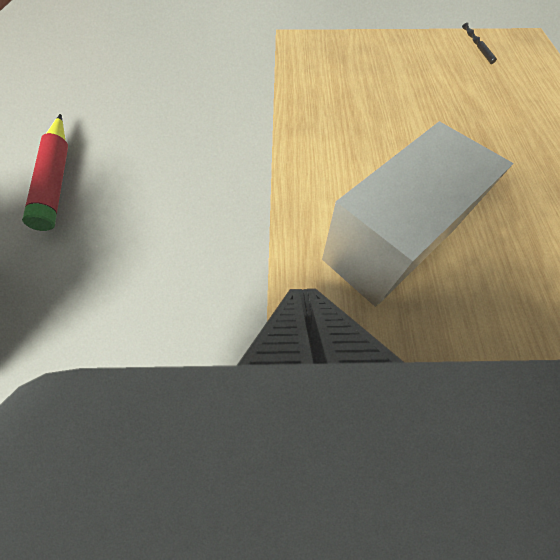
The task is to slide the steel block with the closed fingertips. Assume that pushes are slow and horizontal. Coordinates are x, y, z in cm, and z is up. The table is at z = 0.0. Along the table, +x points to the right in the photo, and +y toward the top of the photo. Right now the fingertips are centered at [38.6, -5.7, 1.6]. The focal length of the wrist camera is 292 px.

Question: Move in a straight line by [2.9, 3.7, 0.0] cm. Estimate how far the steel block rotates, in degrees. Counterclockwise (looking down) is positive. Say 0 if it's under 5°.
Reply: -13

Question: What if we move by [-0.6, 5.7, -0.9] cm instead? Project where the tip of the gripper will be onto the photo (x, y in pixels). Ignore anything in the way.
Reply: [287, 217]

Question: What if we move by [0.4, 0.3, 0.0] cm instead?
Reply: [311, 298]

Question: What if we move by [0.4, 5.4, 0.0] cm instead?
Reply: [306, 210]

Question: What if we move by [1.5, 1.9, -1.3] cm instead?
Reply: [328, 277]
